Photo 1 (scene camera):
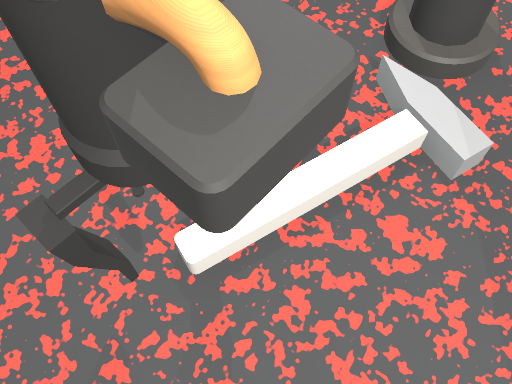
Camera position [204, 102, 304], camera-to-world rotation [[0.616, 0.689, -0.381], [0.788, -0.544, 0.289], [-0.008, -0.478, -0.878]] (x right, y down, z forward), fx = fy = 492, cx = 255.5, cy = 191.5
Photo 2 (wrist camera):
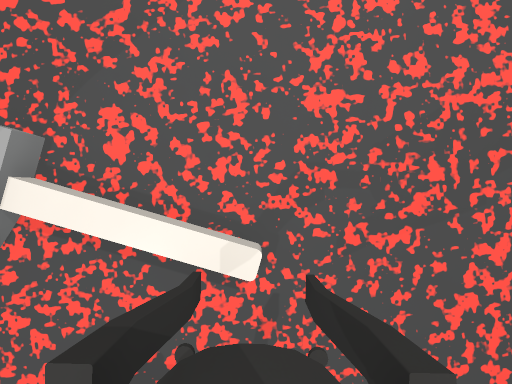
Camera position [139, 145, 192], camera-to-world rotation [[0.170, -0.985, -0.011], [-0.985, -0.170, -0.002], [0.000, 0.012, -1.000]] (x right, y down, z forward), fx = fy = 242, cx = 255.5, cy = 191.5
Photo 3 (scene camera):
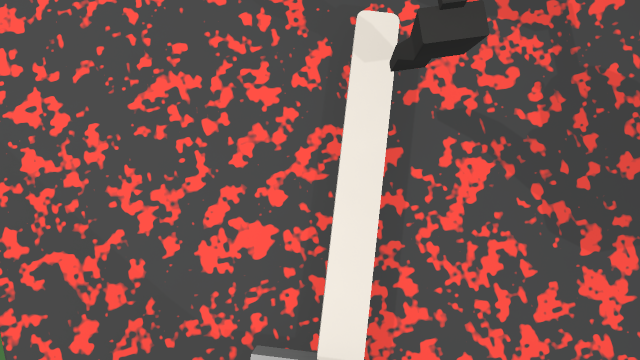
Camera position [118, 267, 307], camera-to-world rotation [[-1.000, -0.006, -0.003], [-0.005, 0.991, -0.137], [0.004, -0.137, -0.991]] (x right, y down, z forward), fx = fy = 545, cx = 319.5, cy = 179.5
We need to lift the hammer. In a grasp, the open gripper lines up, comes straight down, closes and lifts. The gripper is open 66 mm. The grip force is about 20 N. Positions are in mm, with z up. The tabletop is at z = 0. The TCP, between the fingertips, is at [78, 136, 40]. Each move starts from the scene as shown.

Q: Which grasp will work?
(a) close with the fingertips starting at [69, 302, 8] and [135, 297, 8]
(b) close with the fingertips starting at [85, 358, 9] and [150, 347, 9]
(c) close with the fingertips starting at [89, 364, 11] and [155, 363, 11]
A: (a)

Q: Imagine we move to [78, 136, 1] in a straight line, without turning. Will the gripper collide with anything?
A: Yes
